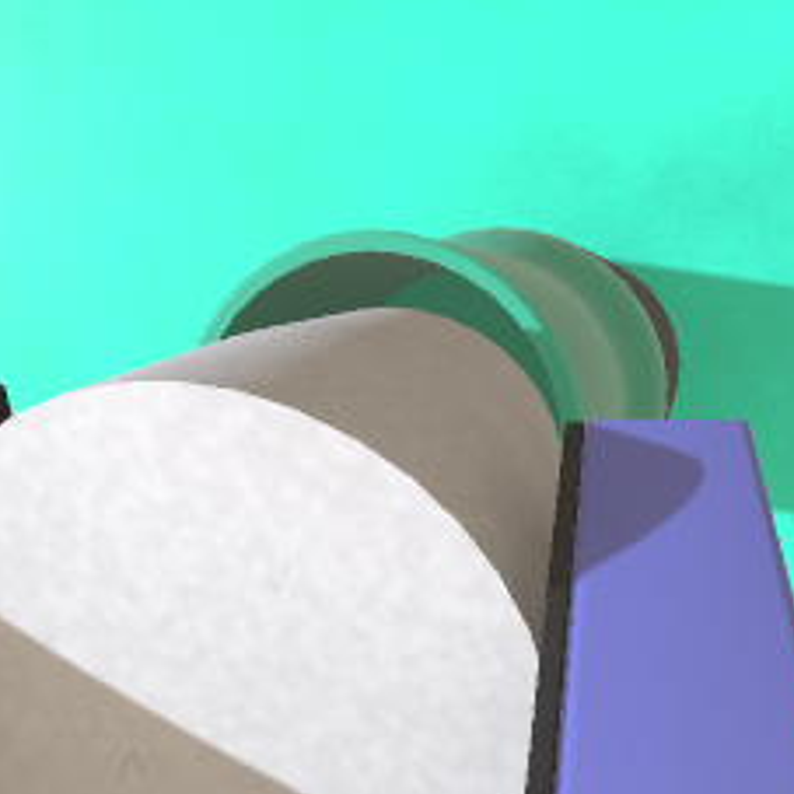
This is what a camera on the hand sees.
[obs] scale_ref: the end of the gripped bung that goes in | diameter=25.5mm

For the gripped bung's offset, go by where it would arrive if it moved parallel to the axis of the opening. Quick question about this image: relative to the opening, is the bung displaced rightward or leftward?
It's displaced rightward.
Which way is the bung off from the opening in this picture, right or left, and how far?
Right, 2.5 mm
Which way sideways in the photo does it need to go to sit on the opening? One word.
left
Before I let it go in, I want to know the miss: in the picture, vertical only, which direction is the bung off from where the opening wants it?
Down
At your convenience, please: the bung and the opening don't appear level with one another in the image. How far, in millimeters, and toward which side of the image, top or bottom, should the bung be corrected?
Toward the top, 1.7 mm
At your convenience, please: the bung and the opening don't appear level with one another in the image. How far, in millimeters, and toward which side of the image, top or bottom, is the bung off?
Toward the bottom, 1.7 mm
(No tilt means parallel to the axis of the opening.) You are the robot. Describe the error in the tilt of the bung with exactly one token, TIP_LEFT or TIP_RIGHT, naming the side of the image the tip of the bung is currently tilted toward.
TIP_LEFT
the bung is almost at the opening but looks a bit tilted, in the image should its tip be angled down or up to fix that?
its tip should be angled down.
